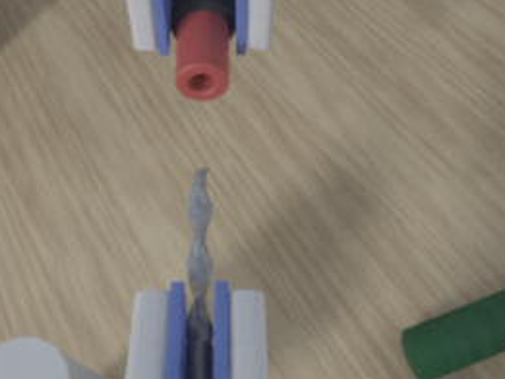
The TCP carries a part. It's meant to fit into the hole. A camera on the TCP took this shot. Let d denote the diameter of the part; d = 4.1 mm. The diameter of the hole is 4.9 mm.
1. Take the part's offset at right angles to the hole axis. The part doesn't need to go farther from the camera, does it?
Yes, it does.
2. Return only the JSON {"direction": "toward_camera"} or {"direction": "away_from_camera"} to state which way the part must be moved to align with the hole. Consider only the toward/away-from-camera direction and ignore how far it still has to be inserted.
{"direction": "away_from_camera"}
